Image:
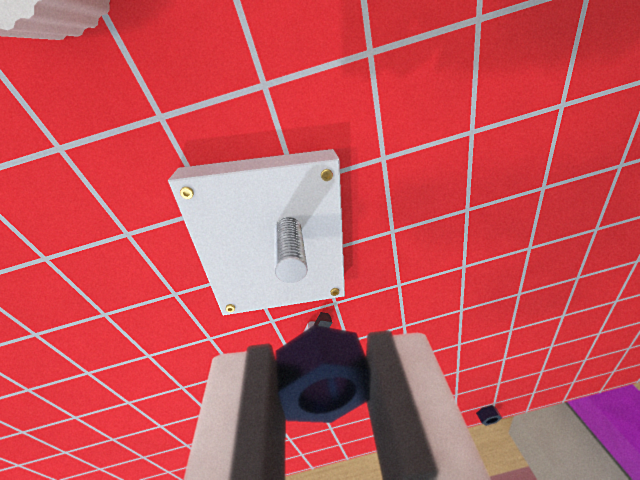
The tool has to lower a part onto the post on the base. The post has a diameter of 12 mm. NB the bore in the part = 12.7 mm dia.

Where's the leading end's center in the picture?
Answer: (318, 355)
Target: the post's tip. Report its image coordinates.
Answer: (291, 271)
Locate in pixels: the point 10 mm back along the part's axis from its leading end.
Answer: (327, 395)
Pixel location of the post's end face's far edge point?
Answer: (292, 283)
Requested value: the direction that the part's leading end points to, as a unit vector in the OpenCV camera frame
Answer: [-0.19, -0.50, 0.85]
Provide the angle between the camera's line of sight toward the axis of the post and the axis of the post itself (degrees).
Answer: 40°
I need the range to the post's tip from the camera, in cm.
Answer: 10.0 cm
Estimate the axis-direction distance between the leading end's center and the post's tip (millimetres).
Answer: 36 mm
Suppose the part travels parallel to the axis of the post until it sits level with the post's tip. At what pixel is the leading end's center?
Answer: (305, 263)
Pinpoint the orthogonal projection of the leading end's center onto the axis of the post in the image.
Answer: (298, 365)
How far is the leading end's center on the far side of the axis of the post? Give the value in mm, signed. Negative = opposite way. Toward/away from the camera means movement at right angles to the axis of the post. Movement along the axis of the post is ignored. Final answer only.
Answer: -3
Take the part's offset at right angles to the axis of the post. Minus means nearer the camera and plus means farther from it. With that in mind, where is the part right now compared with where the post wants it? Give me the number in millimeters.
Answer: -3 mm
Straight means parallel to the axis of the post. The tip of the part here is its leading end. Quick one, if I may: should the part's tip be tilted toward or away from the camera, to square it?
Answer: Toward
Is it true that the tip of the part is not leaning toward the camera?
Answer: Yes
